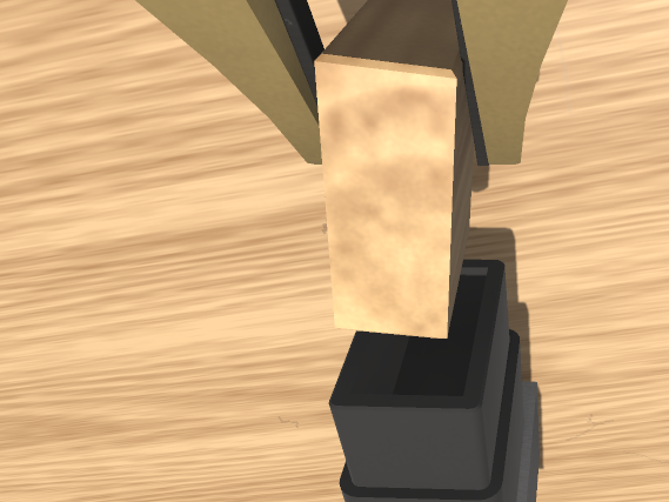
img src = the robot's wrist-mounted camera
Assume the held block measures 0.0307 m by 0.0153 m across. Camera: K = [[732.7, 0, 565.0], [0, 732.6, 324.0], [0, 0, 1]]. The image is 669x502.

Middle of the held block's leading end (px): [409, 276]
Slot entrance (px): [426, 324]
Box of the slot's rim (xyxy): [350, 265, 488, 396]
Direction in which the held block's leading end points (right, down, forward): [-0.13, 0.80, 0.59]
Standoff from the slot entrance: 9.7 mm
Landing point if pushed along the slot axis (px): [417, 324]
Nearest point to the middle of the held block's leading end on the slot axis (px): [418, 276]
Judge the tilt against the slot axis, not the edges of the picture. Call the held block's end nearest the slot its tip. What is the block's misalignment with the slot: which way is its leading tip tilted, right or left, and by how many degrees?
Left, 8 degrees
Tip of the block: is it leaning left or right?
Left.
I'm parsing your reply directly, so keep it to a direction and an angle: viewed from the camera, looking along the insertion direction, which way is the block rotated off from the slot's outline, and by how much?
counterclockwise 2°
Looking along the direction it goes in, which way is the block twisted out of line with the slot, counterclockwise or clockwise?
It's twisted 2° counterclockwise out of line.
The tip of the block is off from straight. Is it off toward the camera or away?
toward
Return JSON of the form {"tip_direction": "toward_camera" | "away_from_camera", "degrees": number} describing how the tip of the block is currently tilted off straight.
{"tip_direction": "toward_camera", "degrees": 2}
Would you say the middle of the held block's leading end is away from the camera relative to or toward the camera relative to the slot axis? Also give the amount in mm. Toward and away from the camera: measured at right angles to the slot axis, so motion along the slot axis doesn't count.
Away, 0.4 mm
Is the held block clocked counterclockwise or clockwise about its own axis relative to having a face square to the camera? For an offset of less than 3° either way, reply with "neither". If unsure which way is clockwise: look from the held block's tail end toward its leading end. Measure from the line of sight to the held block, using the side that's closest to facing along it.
Clockwise
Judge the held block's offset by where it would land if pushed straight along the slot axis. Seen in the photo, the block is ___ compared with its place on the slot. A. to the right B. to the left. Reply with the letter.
B
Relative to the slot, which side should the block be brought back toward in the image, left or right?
Right
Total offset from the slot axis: 1.3 mm
